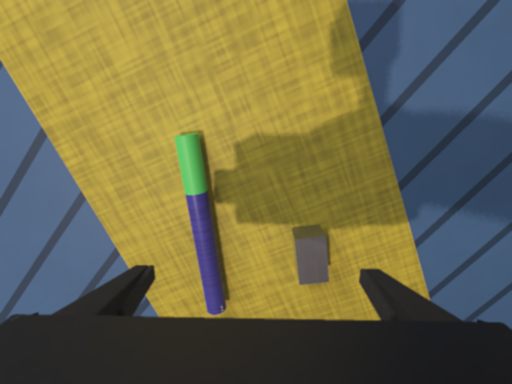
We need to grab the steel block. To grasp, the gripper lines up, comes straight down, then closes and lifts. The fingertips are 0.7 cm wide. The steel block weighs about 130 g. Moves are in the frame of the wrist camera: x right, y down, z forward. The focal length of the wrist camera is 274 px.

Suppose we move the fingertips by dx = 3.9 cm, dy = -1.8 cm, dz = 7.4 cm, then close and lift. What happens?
The fingers miss it, and close on air.

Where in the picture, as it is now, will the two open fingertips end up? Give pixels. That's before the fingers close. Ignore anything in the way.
(246, 216) and (374, 218)

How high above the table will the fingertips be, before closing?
1.0 cm

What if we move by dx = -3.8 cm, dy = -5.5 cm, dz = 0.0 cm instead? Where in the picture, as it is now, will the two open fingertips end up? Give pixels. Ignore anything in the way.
(71, 151) and (275, 153)

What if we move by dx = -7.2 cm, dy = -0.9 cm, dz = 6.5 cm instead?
(85, 232) and (219, 234)

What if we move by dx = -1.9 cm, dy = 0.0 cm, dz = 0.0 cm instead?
(114, 271) and (317, 274)

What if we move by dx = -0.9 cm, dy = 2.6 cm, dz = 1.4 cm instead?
(147, 314) and (331, 318)
